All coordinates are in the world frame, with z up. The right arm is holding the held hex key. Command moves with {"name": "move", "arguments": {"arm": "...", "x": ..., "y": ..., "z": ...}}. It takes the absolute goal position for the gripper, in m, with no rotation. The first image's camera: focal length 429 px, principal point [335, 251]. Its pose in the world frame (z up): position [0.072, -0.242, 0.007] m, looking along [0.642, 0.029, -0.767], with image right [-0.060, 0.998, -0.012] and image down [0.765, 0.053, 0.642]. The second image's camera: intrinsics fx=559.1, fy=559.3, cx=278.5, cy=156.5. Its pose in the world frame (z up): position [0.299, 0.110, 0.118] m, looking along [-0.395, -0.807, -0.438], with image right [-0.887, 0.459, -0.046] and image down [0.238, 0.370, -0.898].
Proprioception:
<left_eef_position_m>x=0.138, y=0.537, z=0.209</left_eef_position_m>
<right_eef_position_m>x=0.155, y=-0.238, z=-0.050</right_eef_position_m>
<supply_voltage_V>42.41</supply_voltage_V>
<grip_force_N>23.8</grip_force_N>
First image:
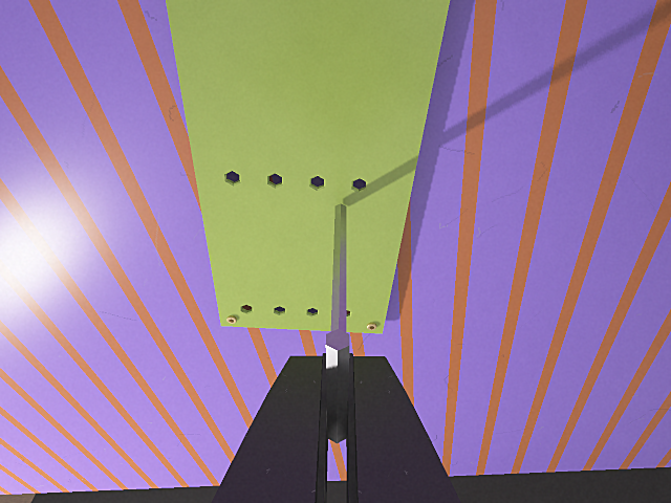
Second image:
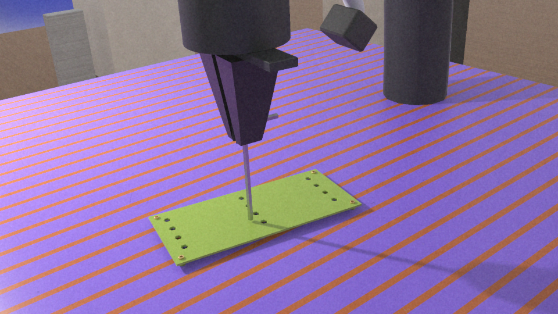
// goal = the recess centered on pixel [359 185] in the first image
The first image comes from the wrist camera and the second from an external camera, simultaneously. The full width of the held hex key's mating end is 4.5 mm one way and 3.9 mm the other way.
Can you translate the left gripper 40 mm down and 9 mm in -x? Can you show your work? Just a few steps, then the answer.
Now at x=0.138, y=0.537, z=0.209
Move by x=-0.009, y=0.000, z=-0.040
x: 0.138 - 0.009 = 0.129
y: 0.537 + 0.000 = 0.537
z: 0.209 - 0.040 = 0.169
So: {"name": "move", "arguments": {"arm": "left", "x": 0.129, "y": 0.537, "z": 0.169}}
